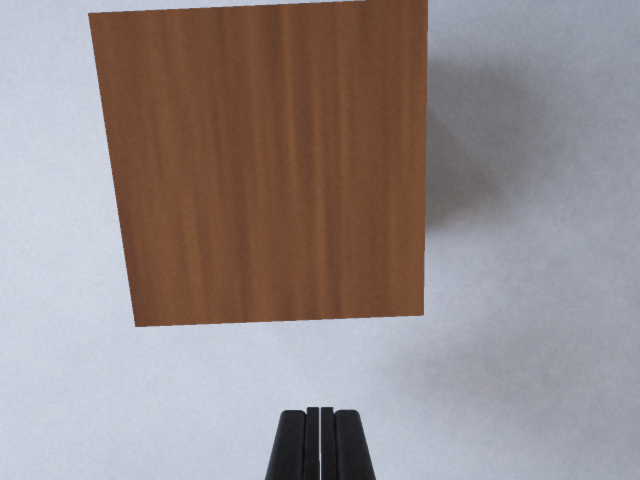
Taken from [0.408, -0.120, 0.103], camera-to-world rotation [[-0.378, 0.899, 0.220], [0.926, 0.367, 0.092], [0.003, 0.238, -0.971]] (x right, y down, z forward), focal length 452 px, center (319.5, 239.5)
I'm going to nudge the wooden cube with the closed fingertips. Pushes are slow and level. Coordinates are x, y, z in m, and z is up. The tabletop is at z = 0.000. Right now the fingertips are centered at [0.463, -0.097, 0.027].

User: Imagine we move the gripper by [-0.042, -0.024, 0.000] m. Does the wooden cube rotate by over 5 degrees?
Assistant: No.

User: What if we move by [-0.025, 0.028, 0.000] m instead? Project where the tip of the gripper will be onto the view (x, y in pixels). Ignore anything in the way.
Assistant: [511, 387]
